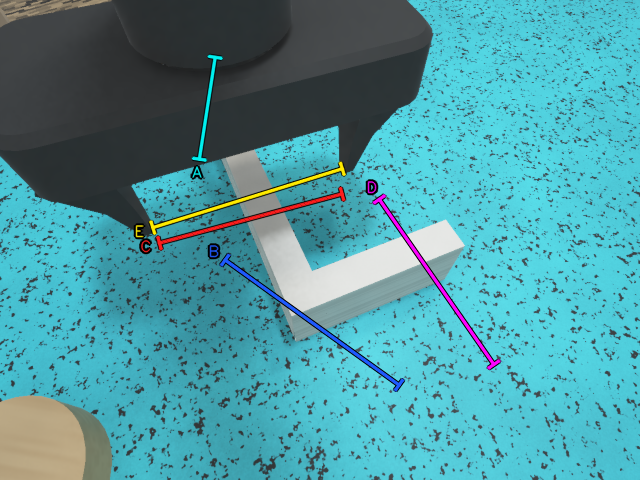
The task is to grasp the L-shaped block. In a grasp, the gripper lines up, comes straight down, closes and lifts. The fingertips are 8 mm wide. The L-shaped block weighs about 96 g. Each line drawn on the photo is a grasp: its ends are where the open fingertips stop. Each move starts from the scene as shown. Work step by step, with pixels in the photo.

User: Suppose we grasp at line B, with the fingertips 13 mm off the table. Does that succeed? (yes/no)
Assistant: Open fingertips: (225, 260) and (399, 385)
Way in: clear.
The fingers overlap it by 19 mm from their tips.
They meet a corner or a slope.
That's too steep for friction to hold.
Answer: no

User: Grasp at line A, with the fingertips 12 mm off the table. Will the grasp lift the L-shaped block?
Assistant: Open fingertips: (215, 57) and (199, 159)
Way in: clear.
The fingers overlap it by 20 mm from their tips.
They meet a corner or a slope.
That's too steep for friction to hold.
Answer: No
